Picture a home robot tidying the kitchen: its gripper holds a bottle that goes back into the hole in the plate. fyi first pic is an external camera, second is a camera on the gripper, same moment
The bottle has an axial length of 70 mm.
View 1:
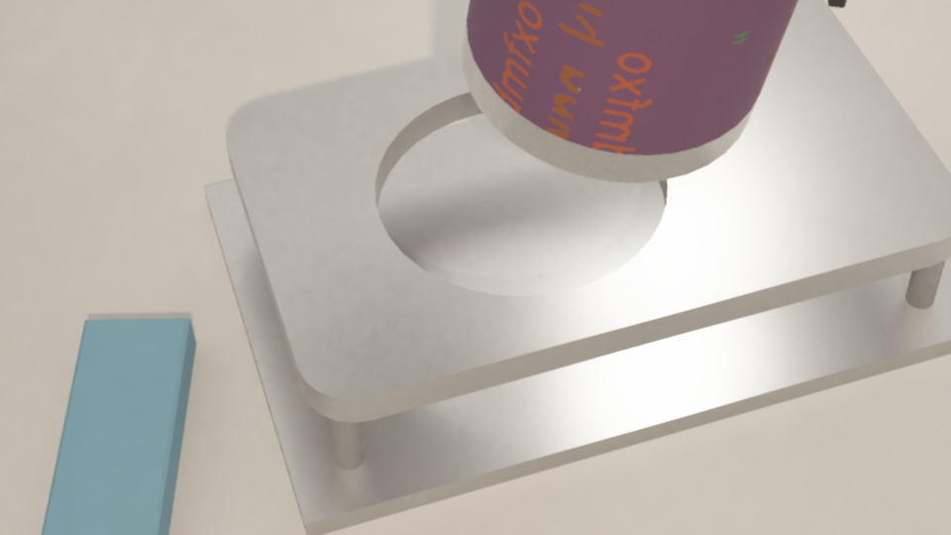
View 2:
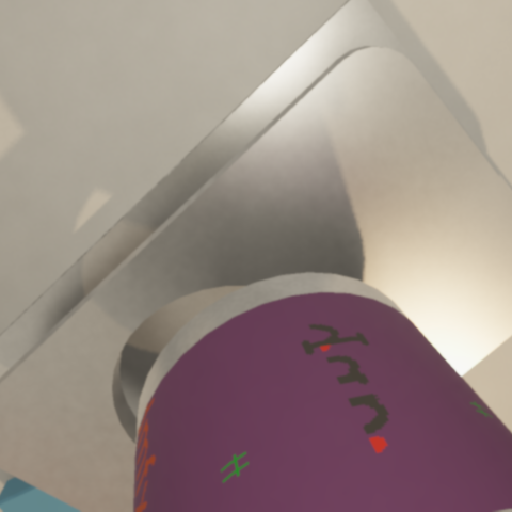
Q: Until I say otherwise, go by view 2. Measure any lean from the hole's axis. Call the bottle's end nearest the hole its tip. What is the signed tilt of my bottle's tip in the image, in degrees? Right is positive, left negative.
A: -10°
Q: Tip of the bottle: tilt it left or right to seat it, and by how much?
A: Right by 10°
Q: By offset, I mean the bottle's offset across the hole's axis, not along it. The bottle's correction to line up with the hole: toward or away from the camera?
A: Away
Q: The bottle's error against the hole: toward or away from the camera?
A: Toward
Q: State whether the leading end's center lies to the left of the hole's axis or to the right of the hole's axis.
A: right
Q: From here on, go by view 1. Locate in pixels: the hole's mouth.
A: (521, 184)
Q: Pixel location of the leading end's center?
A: (605, 76)
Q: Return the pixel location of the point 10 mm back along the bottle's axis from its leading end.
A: (618, 33)
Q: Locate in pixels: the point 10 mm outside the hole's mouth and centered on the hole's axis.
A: (520, 142)
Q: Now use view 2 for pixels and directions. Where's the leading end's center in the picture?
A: (289, 395)
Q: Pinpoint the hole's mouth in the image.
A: (238, 390)
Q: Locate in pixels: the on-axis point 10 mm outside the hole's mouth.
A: (236, 424)
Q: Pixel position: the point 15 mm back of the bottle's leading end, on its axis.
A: (314, 460)
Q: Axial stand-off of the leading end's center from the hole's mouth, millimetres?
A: 18.0 mm
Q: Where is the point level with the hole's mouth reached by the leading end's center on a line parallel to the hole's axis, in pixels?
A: (284, 337)
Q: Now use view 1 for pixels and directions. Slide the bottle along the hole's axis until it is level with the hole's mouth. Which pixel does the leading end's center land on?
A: (602, 153)
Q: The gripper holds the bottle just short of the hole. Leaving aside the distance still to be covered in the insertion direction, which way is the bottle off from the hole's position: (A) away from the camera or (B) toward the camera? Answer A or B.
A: A
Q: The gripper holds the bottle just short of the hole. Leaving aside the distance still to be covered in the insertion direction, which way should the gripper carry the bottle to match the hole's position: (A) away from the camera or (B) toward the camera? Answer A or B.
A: B
